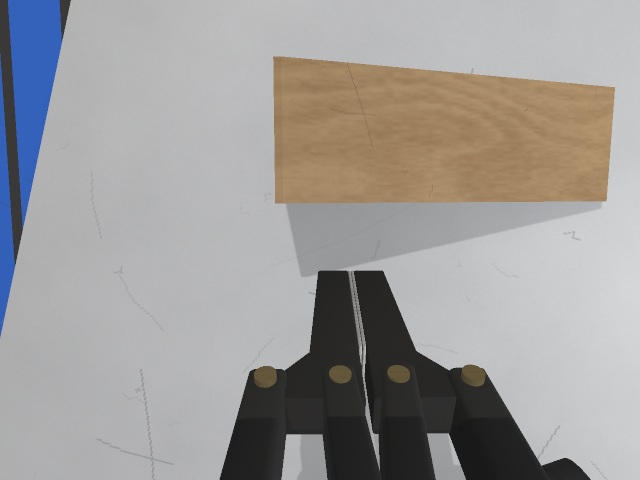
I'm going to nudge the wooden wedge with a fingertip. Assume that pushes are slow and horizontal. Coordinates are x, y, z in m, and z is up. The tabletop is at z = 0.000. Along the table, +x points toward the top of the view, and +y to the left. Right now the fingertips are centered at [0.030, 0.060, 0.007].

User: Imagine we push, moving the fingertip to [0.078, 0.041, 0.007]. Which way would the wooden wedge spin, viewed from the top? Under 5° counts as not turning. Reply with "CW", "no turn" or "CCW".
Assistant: no turn
